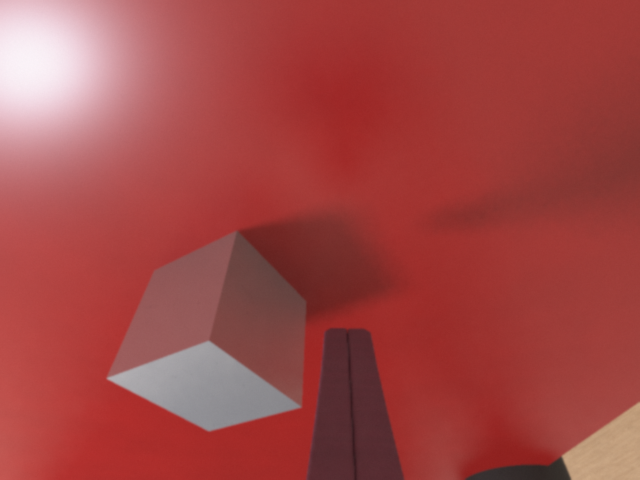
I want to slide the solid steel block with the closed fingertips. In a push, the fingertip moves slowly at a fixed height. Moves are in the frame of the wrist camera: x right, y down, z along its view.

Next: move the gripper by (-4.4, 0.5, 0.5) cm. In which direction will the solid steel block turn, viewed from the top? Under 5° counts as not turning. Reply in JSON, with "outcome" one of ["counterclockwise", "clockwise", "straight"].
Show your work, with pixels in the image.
The push goes from (347, 331) to (203, 344).
In the image, it goes mostly left.
The center of mass is at (222, 333). Projected to the push's height, it's at (213, 375).
The push's line passes above the center of mass.
Pushing left, above the center of mass, turns it counterclockwise.
Answer: {"outcome": "counterclockwise"}

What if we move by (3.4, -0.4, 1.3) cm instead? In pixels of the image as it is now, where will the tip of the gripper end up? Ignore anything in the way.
(448, 311)

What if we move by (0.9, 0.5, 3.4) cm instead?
(364, 322)

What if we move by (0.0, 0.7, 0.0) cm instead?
(347, 354)
